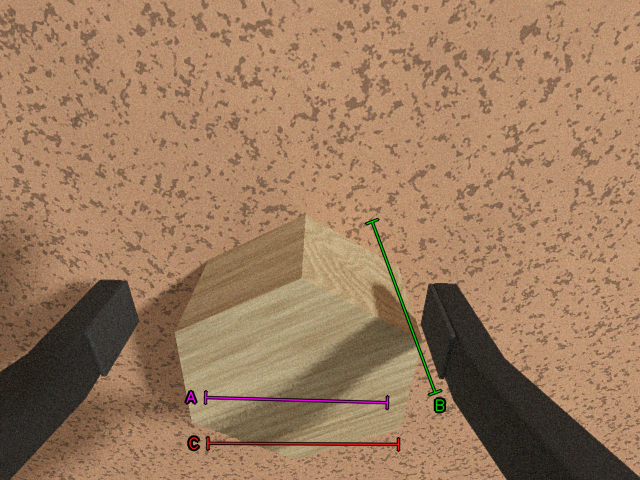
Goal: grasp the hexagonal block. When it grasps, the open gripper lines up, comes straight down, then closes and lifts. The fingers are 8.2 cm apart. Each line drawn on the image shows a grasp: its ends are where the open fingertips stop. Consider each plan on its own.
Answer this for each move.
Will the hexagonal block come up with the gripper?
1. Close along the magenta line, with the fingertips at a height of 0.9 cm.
No
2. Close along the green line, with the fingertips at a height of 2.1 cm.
No
